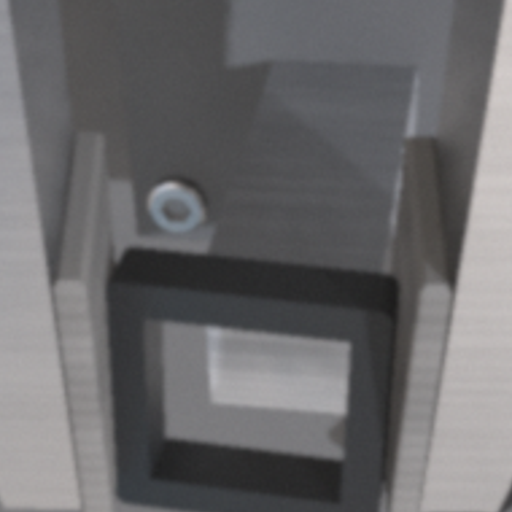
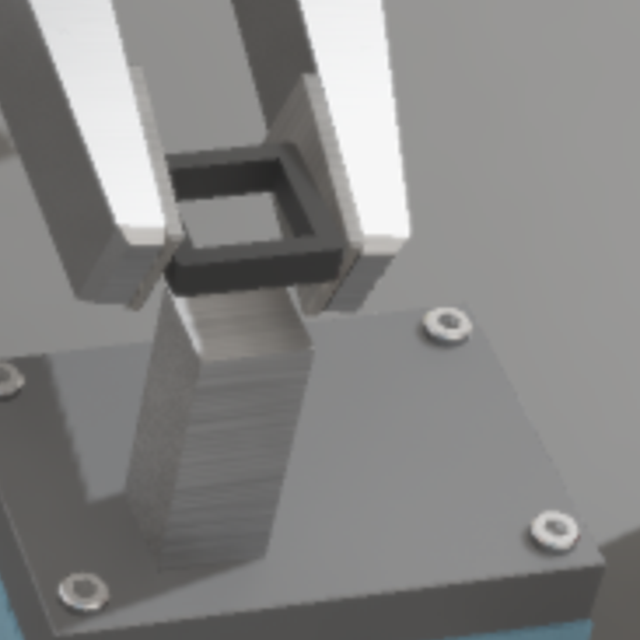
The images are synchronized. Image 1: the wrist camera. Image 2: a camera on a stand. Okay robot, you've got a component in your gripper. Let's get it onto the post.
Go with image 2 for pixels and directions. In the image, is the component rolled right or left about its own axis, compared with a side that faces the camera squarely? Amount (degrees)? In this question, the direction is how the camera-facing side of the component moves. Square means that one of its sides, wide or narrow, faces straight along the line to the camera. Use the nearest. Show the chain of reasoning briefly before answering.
Across its leading end, its midline runs from (149, 245) to (314, 228)
Square to the camera, that would run from (146, 224) to (318, 249)
So it's rolled about 22° right
=> 22° right
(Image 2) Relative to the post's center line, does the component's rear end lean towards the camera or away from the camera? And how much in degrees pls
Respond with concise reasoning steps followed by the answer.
If it were straight, the component would be seen about 49° from end-on
It's seen about 51° from end-on
Its rear end leans 51 - 49 = 2° away from the camera, so its leading end points towards the camera
=> 2° away
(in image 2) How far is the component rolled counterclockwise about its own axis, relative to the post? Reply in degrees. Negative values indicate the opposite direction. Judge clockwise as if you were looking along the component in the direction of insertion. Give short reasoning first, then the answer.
Across its leading end, its midline runs from (149, 245) to (314, 228)
Matched to the post, that would run from (150, 247) to (313, 226)
So it's rolled about 2° clockwise
=> -2
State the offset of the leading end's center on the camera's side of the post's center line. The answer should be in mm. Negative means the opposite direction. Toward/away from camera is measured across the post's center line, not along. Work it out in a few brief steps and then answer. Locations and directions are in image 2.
Image 2: leading end at (232, 236), post at (239, 315)
Image 1: leading end at (258, 373), post at (292, 342)
Let g be the gap along the axis, d the offset away from image 2's camera, and s the offset to the right in image 2
s ≈ -3.0 mm
In image 2 it looks 9.5 mm out along the axis: 0.74 g + 0.67 d = 9.5
In image 1 it looks 3.0 mm out along the axis: 0.62 g - 0.76 d + 0.2 s = 3.0
Solving: g = 9.9 mm, d = 3.3 mm
=> -3.3
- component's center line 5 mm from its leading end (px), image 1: (246, 409)
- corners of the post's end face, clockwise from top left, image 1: (202, 265), (380, 277), (377, 416), (211, 402)
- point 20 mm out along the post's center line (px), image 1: (254, 498)
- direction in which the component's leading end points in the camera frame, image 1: [0.19, -0.56, 0.80]
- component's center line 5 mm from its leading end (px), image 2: (237, 206)
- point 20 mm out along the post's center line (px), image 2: (265, 198)
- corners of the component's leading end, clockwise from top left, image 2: (126, 192), (288, 175), (340, 282), (173, 300)
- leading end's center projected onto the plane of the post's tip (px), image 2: (219, 293)
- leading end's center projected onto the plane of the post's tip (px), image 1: (277, 302)
